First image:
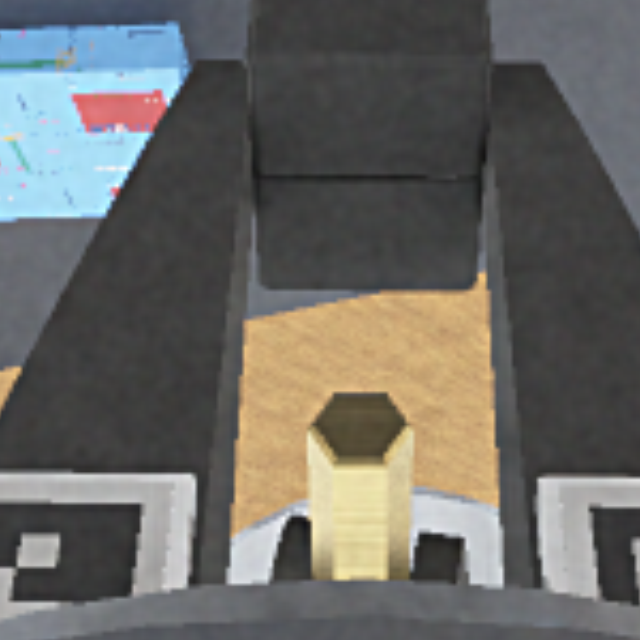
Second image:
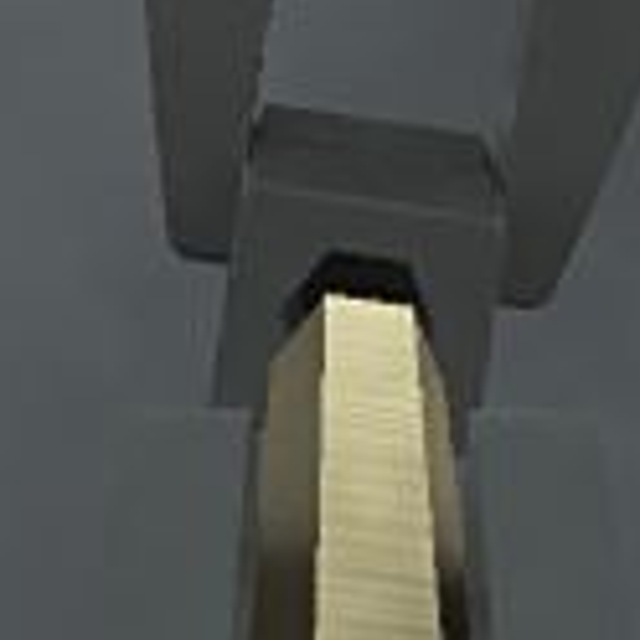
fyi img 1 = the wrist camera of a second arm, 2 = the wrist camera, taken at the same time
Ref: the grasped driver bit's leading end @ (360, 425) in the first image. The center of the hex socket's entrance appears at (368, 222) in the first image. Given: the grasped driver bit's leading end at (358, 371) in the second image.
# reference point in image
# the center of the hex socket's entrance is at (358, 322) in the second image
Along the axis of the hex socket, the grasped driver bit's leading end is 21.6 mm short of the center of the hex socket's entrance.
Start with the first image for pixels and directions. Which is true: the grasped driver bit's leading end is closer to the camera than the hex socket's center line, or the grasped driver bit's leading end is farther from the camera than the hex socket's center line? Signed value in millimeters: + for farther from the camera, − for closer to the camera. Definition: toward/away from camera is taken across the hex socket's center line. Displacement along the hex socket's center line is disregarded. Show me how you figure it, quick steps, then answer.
The first image: tip at (360, 425), hex socket at (368, 222)
The second image: tip at (358, 371), hex socket at (358, 322)
Let g be the gap along the axis, d the offset away from the first image's camera, and s the offset to the right in the first image
s ≈ -0.6 mm
In the first image it looks 17.9 mm out along the axis: 0.7 g - 0.71 d = 17.9
In the second image it looks 2.6 mm out along the axis: 0.3 g + 0.94 d + 0.14 s = 2.6
Solving: g = 21.5 mm, d = -4.0 mm
Answer: -4.0
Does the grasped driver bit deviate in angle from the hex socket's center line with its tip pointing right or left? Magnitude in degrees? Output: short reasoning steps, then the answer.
Tip at (360, 425)
20 mm back along its center line: (360, 554)
If it were straight, that would be at (359, 554)
The difference has a component of 1.0 px right
At about 10.39 px/mm, that's 1.0 / 10.39 = 0.1 mm
Its back end leans asin(0.1 / 20) = 0° that way
Answer: 0°
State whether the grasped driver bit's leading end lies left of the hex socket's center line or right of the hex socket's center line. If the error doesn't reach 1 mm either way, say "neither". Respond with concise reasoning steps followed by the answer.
Tip at (360, 425), hex socket at (368, 222)
Gap along the axis ≈ 21.6 mm
Pushed straight in, it lands at (360, 257)
Its miss has a component of 7.4 px left
Scale that way ≈ 12.39 px/mm
Offset = 7.4 / 12.39 = 0.6 mm
Answer: neither
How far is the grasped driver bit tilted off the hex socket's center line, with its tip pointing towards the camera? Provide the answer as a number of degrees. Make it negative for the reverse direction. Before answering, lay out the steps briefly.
Tip at (360, 425)
20 mm back along its center line: (360, 554)
If it were straight, that would be at (359, 554)
The difference has a component of 0.0 px closer to the camera
At about 8.9 px/mm, that's 0.0 / 8.9 = 0.0 mm
Its back end leans asin(0.0 / 20) = 0° that way
Answer: 0
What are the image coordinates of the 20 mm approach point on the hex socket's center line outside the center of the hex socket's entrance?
(367, 379)
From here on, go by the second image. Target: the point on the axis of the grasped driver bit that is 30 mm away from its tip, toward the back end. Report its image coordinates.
(360, 598)
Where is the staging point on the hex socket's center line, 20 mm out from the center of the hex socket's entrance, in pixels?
(357, 432)
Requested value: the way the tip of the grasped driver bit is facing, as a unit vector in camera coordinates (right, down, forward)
[0.00, -0.09, 1.00]
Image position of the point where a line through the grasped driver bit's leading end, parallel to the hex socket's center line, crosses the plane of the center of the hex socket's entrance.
(358, 260)
